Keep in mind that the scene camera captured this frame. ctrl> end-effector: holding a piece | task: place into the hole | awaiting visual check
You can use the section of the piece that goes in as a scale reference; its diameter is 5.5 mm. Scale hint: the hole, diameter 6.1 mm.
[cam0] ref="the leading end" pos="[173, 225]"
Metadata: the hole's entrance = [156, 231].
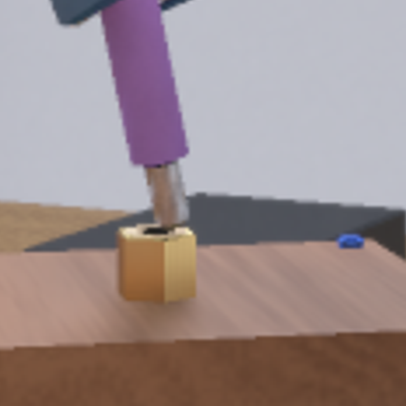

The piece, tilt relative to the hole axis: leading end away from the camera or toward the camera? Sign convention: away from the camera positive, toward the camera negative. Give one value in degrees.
4

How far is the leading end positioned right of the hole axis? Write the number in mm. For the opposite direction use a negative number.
2.8

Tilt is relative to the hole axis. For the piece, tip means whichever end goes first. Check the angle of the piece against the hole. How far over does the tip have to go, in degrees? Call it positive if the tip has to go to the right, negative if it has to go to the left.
-11°

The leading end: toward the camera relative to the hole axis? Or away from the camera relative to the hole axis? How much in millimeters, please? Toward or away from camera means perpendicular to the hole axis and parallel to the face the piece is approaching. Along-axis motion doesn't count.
Can't tell exactly from this view: probably between 14.0 mm toward and 0.0 mm. I'd look again from closer, or from another side.
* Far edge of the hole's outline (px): [156, 228]
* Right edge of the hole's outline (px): [175, 231]
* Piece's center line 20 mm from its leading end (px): [148, 101]
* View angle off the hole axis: 80°
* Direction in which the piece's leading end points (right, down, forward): [0.20, 0.92, 0.32]
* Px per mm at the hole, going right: 6.3
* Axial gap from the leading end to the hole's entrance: 1.6 mm
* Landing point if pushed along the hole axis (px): [173, 235]
